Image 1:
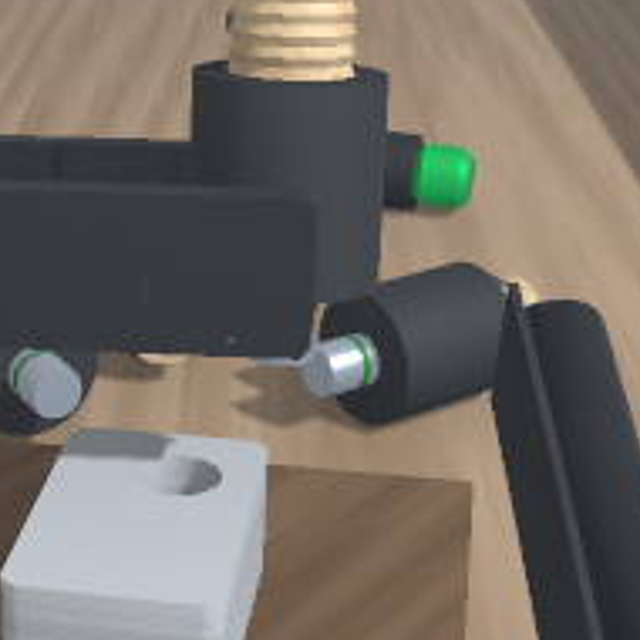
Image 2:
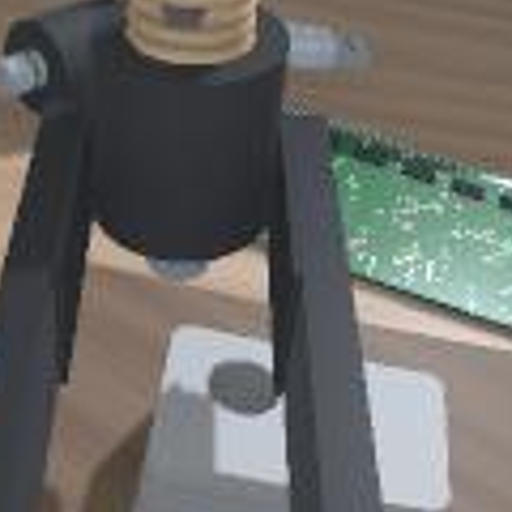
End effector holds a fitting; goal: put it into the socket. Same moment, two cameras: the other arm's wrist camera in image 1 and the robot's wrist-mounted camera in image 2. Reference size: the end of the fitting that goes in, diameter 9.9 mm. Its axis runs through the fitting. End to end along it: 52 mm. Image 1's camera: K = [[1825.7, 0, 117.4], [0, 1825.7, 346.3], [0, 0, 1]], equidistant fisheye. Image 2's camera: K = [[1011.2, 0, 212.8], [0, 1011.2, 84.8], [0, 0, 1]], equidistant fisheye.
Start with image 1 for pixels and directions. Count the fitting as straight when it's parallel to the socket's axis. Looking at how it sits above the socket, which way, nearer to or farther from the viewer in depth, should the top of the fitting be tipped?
Toward the viewer

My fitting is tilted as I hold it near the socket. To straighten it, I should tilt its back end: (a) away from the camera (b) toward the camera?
b

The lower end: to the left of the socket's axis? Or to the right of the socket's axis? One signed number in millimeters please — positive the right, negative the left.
+13.0

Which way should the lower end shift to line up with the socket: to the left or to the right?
left

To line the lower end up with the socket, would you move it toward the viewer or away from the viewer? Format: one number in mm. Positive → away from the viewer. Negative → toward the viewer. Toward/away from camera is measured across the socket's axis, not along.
-12.5

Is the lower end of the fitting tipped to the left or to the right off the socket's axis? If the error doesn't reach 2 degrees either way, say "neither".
neither
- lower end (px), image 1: (279, 356)
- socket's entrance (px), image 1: (179, 475)
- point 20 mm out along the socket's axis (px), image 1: (182, 338)
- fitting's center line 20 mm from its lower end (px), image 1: (285, 213)
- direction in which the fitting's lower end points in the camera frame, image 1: [-0.02, 0.96, 0.29]
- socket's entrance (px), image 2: (244, 386)
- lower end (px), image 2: (177, 260)
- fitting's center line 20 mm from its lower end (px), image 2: (183, 153)
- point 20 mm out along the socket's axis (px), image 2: (273, 294)
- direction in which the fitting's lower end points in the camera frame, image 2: [-0.06, 0.85, 0.52]
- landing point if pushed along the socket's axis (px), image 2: (165, 316)
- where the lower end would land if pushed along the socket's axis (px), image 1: (276, 437)

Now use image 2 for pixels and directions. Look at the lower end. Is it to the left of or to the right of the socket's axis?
left

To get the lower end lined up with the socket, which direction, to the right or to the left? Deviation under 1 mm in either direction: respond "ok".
right
